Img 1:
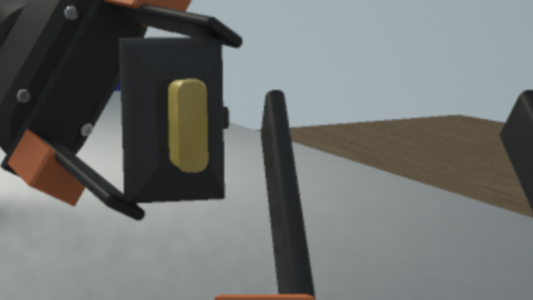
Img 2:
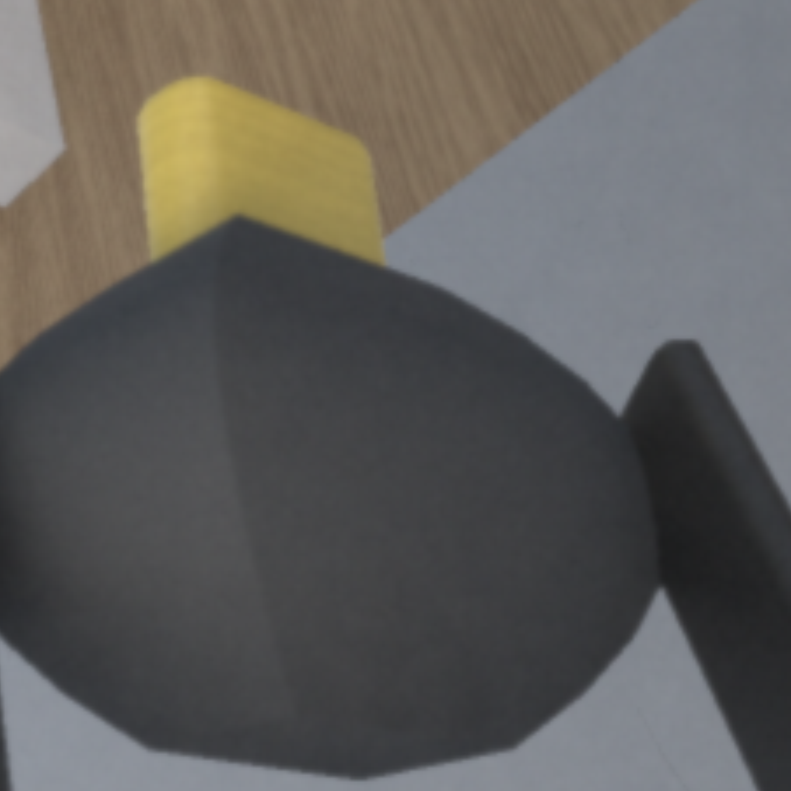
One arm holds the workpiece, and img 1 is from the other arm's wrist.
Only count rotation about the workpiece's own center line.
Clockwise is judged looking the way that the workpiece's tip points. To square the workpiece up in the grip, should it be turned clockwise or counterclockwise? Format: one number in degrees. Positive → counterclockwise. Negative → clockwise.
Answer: 31
